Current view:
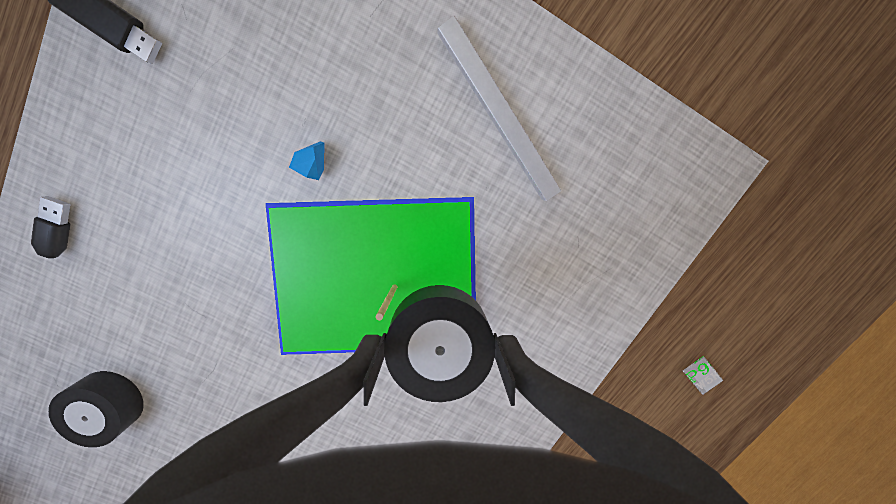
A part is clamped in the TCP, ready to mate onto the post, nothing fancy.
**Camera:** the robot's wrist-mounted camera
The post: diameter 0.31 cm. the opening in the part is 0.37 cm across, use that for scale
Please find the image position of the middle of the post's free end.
(379, 316)
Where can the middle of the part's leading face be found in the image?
(439, 332)
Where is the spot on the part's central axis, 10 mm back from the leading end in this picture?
(439, 341)
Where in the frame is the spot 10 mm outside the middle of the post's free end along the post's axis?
(375, 324)
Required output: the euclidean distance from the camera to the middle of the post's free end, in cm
16.9 cm
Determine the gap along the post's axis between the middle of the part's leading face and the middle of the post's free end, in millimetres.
6.8
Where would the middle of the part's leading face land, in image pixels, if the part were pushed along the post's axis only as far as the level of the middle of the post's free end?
(439, 326)
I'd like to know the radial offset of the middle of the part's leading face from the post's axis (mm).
26.5
